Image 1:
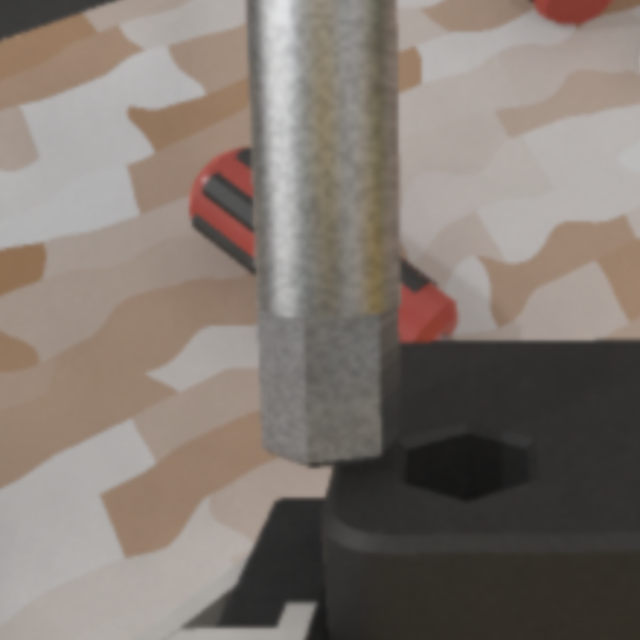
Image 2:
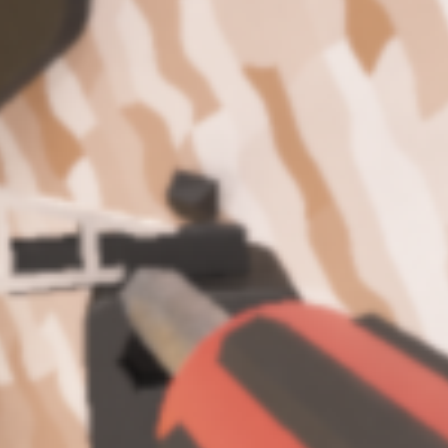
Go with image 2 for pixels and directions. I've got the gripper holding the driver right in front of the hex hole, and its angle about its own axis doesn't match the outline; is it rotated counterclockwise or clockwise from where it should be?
It's rotated 12° clockwise from where it should be.

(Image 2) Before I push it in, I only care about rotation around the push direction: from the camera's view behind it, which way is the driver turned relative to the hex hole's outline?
Clockwise

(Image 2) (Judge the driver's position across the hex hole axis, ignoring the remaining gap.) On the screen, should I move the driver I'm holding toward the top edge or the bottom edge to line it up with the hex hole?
bottom

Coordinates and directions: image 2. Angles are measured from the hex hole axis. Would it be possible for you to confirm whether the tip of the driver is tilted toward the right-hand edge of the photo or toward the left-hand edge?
It is tilted toward the left-hand edge.

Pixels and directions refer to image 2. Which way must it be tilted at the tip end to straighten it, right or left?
right

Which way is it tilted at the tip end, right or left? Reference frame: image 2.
left
